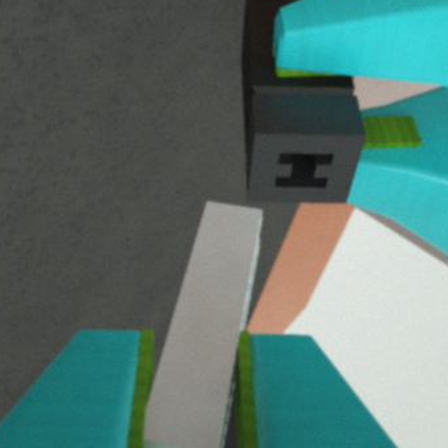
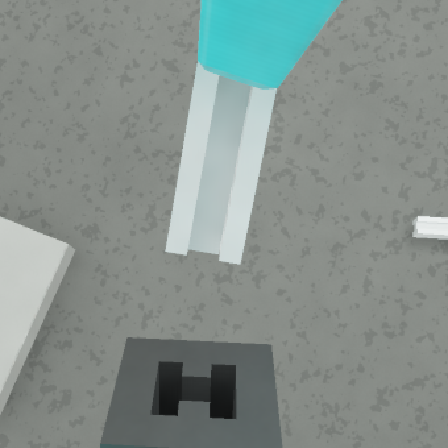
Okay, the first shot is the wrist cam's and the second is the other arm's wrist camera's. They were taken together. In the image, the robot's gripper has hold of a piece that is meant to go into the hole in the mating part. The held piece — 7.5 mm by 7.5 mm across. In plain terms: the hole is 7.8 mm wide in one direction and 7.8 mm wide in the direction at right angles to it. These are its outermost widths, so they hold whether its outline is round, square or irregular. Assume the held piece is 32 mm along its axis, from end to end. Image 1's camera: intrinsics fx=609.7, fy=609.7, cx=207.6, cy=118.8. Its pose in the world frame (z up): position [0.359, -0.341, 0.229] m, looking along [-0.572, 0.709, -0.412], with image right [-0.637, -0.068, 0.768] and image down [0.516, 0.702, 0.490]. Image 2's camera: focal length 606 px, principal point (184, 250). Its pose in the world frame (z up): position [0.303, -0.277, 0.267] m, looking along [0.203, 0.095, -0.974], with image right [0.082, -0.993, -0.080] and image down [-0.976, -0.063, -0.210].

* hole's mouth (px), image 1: (303, 171)
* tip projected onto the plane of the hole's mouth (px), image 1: (232, 169)
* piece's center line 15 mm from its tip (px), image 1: (211, 317)
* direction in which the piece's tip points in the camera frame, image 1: [0.20, -0.58, 0.79]
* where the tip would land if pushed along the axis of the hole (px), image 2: (200, 326)
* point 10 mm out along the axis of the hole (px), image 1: (310, 227)
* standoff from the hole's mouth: 10 mm

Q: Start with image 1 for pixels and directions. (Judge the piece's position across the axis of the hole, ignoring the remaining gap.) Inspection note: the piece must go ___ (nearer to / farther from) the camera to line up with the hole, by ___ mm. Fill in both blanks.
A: Farther from, 1 mm

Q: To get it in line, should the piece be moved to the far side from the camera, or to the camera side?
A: To the far side from the camera, 1 mm.
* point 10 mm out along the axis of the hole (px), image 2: (197, 299)
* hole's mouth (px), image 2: (195, 388)
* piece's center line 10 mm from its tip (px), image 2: (220, 152)
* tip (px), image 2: (202, 247)

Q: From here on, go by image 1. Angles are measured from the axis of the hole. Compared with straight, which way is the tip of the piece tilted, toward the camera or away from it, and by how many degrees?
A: Away from the camera, 10°

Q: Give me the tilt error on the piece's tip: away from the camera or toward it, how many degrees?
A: Away from the camera, 10°
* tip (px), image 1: (233, 225)

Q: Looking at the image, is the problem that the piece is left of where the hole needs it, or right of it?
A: It's left of it.

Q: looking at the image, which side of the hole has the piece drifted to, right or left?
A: left

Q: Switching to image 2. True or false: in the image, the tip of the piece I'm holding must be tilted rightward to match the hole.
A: True
